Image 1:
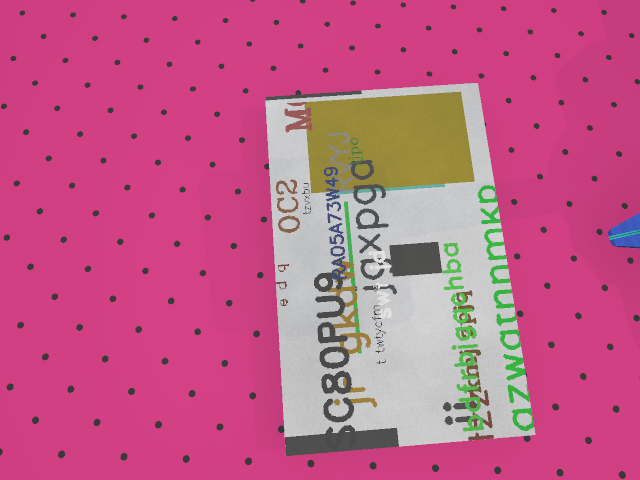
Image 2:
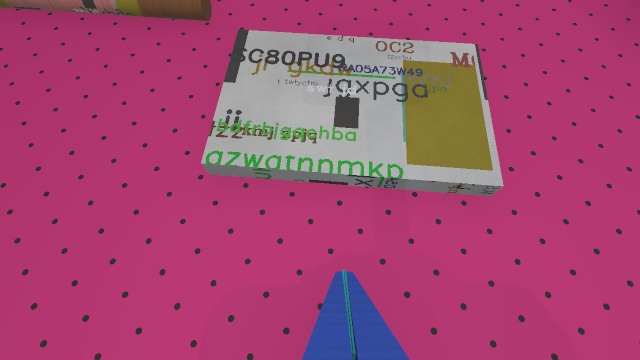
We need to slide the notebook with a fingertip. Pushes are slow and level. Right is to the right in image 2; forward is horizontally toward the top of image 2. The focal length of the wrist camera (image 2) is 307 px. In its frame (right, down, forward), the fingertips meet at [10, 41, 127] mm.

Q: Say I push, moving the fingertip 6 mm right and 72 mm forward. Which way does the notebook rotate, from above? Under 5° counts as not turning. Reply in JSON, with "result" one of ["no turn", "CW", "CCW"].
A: {"result": "no turn"}
